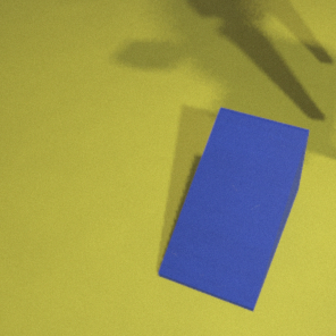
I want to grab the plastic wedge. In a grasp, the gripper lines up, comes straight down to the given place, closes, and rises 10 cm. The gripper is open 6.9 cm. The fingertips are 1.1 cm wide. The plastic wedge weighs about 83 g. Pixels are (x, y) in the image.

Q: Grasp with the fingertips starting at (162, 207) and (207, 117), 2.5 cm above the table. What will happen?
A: The fingers miss it, and close on air.
